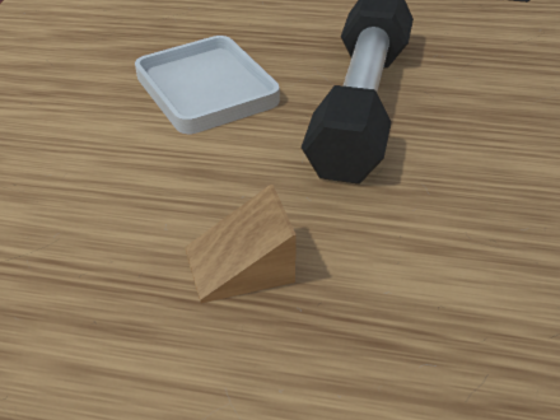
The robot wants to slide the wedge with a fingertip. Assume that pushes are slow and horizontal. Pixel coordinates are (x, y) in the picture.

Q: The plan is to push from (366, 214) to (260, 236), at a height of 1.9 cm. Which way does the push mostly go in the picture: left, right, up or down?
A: left

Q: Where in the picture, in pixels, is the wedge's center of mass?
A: (251, 247)

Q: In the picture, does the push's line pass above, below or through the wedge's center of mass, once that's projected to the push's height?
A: Through it

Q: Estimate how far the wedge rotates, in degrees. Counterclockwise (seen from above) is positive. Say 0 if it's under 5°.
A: 0
